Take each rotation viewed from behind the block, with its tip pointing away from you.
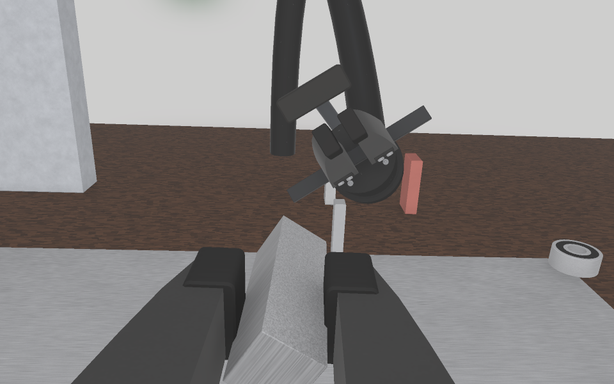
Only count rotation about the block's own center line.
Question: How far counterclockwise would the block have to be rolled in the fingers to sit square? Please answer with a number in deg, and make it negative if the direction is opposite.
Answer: 32
